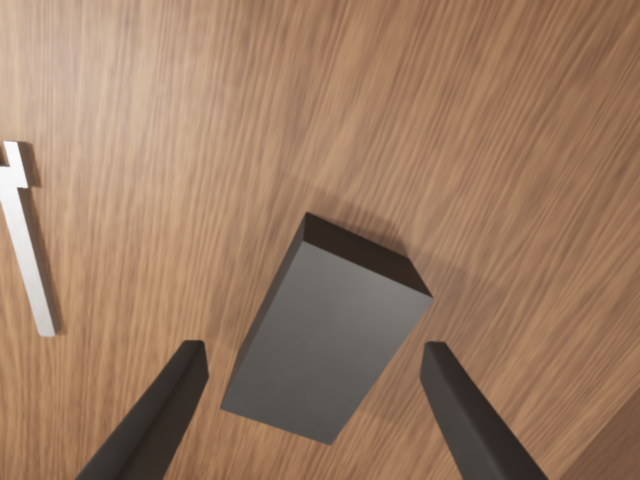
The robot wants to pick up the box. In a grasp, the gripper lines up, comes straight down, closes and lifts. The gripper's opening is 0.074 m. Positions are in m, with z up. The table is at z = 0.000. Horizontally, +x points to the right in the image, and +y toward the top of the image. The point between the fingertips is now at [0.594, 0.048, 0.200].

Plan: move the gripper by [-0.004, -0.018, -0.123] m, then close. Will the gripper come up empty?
Yes

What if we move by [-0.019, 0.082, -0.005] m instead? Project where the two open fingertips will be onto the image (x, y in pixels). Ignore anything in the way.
[103, 102] and [381, 106]

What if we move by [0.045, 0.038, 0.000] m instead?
[340, 259] and [583, 262]
